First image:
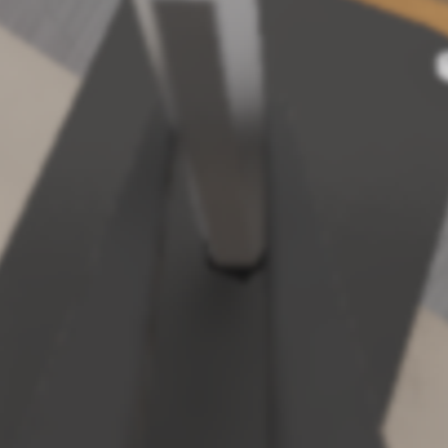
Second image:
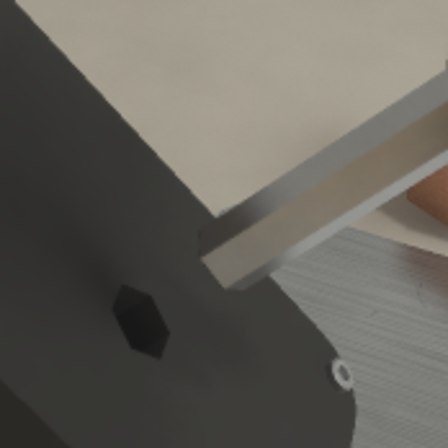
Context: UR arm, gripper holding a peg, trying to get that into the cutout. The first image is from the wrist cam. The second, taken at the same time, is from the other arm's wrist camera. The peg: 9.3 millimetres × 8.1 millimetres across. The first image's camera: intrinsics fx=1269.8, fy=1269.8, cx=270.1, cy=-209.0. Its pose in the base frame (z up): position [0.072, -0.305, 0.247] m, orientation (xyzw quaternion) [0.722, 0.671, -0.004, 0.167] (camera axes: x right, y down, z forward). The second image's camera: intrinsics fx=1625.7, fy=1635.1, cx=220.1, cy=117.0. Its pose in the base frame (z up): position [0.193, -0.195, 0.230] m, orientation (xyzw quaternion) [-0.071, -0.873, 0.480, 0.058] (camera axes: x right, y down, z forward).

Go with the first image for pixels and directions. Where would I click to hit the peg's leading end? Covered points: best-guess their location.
x=236, y=231

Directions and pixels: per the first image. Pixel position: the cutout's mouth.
x=238, y=242

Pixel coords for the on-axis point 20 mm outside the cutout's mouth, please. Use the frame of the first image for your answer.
x=241, y=209

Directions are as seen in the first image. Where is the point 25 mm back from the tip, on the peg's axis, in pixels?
x=226, y=177

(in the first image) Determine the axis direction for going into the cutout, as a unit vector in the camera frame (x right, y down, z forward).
[-0.04, 0.51, 0.86]

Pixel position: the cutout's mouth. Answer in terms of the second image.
x=141, y=321

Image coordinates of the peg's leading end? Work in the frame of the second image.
x=218, y=261

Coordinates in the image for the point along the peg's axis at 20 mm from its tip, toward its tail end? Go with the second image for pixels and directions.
x=346, y=180

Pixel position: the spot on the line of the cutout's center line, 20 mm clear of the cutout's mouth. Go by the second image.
x=259, y=251

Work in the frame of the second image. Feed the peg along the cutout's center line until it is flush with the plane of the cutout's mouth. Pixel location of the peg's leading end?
x=132, y=312

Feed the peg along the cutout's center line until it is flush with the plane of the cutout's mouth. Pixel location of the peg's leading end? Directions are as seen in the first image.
x=234, y=254

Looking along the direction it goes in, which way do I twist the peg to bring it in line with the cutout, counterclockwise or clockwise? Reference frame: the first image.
Twist it 19° clockwise.

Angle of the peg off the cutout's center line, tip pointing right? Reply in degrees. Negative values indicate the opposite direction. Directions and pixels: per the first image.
3

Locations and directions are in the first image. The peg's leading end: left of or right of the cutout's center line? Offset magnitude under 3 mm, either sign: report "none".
none

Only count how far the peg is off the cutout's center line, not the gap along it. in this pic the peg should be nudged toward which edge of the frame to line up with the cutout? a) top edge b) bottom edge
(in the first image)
a

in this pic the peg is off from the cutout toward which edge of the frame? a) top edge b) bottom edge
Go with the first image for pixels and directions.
b

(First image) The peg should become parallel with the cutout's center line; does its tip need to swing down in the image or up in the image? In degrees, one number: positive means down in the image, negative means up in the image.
-1
